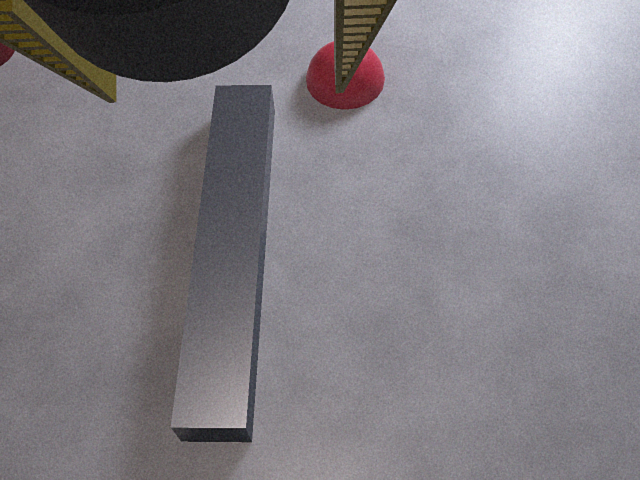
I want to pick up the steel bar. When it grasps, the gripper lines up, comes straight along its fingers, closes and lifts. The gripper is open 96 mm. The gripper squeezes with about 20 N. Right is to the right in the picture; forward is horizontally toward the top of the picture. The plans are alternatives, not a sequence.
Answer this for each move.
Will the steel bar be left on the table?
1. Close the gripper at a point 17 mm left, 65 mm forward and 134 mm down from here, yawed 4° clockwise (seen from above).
Yes
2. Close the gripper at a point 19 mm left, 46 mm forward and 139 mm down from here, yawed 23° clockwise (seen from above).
Yes
